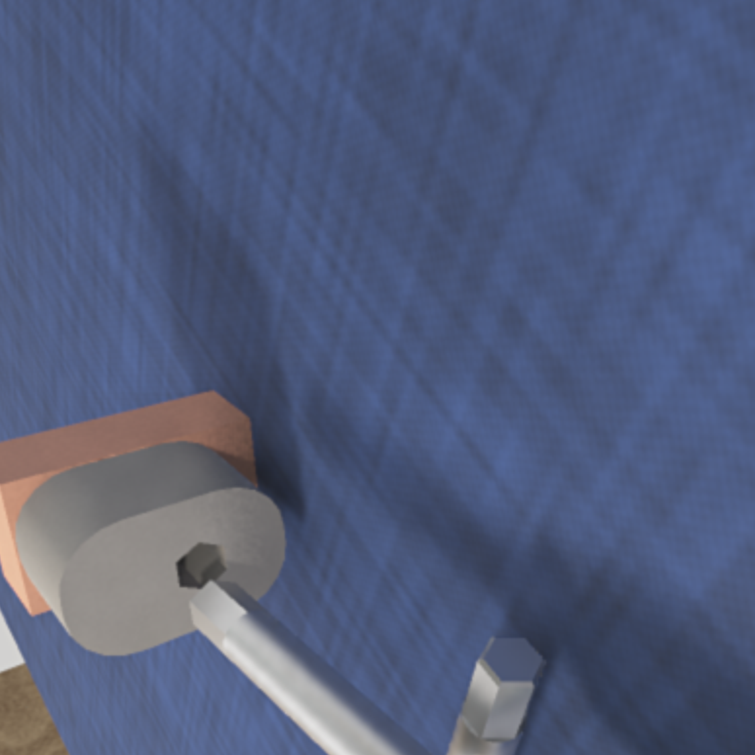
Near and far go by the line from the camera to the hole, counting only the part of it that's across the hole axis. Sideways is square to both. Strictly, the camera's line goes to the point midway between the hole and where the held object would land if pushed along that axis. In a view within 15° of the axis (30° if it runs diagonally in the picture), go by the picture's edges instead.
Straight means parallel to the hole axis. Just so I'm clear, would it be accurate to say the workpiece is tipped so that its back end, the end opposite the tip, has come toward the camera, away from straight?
No
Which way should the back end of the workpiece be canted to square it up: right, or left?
It should be canted left.
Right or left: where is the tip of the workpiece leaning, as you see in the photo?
left
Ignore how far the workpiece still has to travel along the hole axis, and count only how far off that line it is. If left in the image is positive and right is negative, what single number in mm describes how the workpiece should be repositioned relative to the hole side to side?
-2.2 mm
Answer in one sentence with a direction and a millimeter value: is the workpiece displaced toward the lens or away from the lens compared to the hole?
It is displaced 1.2 mm toward the lens.
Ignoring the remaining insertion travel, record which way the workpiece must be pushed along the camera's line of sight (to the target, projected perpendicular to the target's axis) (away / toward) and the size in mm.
Away, 1.2 mm
